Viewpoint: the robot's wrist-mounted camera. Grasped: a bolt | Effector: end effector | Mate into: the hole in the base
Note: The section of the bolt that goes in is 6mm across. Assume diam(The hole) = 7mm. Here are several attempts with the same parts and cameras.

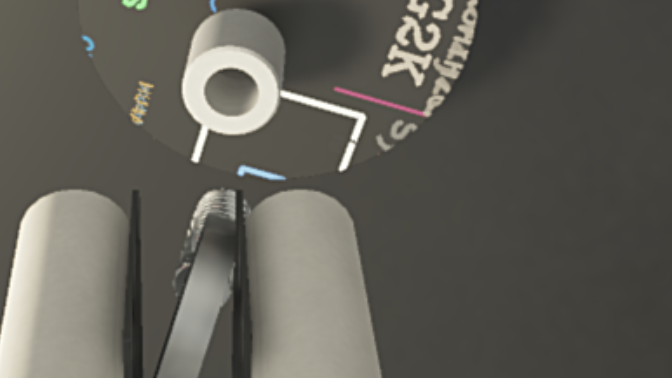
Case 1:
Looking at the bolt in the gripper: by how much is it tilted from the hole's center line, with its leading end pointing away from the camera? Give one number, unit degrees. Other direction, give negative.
2
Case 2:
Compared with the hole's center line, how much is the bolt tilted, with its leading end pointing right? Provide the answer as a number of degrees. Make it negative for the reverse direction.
4
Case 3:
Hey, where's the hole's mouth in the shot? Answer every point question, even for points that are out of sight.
[231, 92]
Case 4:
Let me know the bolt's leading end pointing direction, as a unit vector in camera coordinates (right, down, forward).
[0.17, -0.47, 0.87]

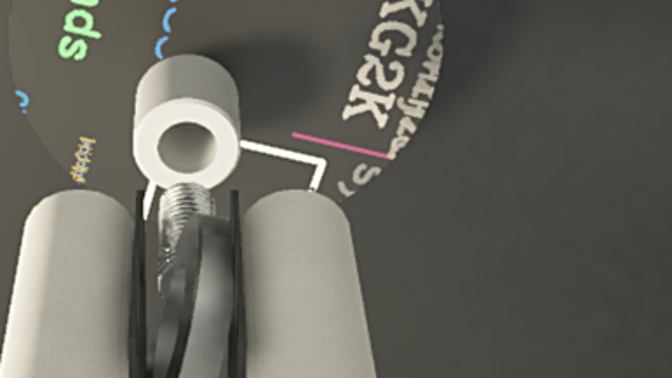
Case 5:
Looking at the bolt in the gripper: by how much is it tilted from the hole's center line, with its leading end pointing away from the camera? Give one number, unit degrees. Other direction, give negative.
0
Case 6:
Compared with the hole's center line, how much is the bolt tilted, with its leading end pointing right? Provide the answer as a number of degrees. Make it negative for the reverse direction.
0
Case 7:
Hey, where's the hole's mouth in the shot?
[187, 148]
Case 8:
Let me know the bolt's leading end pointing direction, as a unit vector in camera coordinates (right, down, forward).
[0.00, -0.51, 0.86]

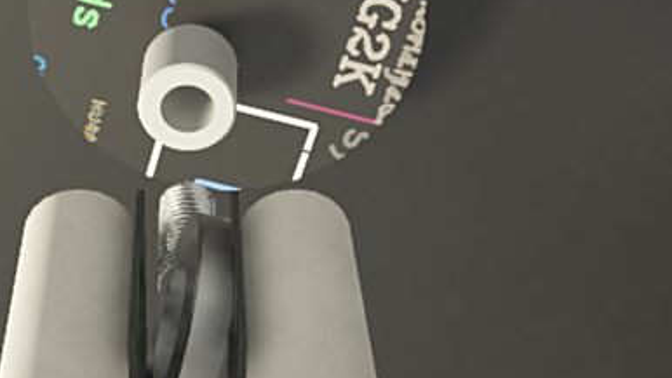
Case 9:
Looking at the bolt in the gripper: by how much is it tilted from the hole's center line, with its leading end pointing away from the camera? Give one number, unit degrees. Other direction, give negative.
1
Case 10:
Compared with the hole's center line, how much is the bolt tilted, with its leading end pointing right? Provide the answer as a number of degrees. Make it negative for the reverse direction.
-2
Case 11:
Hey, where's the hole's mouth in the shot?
[187, 109]
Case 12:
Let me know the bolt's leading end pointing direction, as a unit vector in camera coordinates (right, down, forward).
[0.00, -0.51, 0.86]

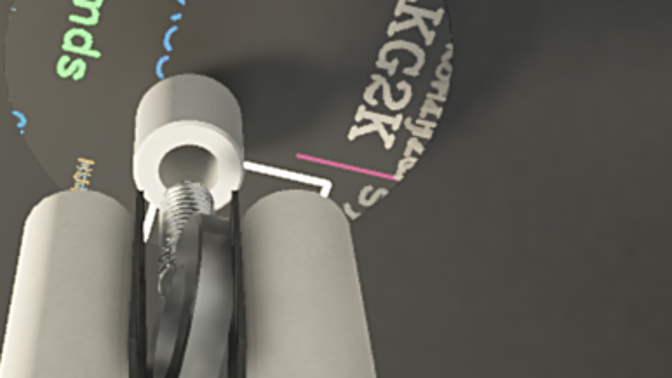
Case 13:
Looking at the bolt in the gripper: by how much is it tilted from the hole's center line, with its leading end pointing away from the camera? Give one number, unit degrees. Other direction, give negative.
0
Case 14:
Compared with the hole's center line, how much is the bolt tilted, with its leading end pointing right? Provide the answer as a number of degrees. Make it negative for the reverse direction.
0
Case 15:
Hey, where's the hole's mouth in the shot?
[189, 171]
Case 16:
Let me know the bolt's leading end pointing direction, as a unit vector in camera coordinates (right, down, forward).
[0.00, -0.51, 0.86]

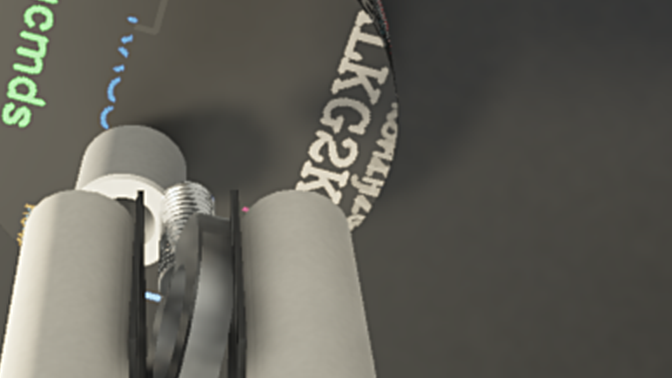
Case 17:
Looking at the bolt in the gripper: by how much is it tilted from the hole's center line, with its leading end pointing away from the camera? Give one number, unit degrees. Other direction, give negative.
0
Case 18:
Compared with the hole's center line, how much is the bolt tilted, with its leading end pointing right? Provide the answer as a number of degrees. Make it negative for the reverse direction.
-4
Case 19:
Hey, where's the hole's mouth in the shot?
[124, 223]
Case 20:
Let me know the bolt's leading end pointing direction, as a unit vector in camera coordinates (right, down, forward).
[0.00, -0.51, 0.86]

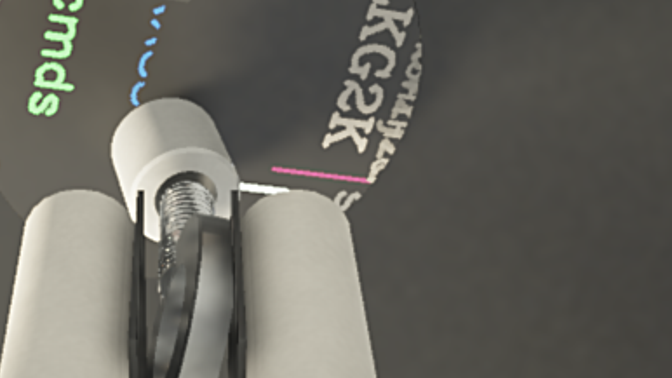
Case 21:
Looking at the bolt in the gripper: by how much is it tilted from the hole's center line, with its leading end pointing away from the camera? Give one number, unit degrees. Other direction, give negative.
4
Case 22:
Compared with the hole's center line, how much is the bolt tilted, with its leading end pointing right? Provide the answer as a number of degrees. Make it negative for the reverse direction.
11
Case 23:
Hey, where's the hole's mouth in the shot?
[185, 198]
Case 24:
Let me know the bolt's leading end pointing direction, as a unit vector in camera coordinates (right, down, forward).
[0.00, -0.51, 0.86]
